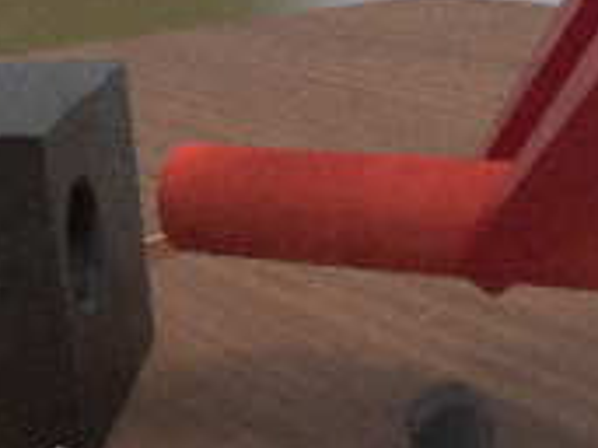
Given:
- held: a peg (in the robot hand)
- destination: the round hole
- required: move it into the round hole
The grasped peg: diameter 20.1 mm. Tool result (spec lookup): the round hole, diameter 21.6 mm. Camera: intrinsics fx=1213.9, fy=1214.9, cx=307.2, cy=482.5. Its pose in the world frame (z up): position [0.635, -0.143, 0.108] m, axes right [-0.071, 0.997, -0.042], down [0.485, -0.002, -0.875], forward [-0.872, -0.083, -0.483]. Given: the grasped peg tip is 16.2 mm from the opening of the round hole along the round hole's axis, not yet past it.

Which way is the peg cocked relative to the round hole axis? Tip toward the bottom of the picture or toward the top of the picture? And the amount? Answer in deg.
Up, 5°
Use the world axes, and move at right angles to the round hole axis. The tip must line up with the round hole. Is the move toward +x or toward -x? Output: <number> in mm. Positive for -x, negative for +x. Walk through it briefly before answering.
Move toward the bottom of the picture ≈ 8.1 mm, along [0.29, 0.00, -0.96]
Move further from the camera ≈ -13.3 mm, along [-0.96, 0.00, -0.29]
x: 8.1 × 0.29 + -13.3 × -0.96 = 15.1 mm
Answer: -15.1
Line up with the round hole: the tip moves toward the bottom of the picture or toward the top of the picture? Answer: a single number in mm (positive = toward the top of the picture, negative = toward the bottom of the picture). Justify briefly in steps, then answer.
Tip at (185, 198), round hole at (85, 244)
Gap along the axis ≈ 16.2 mm
Pushed straight in, it lands at (101, 199)
Its miss has a component of 44.3 px toward the top of the picture
Scale that way ≈ 5.5 px/mm
Offset = 44.3 / 5.5 = 8.1 mm
Answer: -8.1
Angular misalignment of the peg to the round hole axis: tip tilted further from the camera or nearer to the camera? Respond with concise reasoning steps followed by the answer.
If it were straight, the peg would be seen about 80° from end-on
It's seen about 59° from end-on
Its back end leans 80 - 59 = 21° nearer to the camera, so its tip points further from the camera
Answer: Further
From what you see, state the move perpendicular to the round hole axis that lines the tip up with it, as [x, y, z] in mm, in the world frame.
[15.1, 0.0, -3.9]
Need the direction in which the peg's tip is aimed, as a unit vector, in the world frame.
[-0.36, -0.93, -0.01]
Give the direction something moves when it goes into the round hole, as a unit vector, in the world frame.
[0.00, -1.00, 0.00]
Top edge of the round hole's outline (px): (82, 183)
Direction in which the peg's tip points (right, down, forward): [-0.90, -0.16, 0.40]
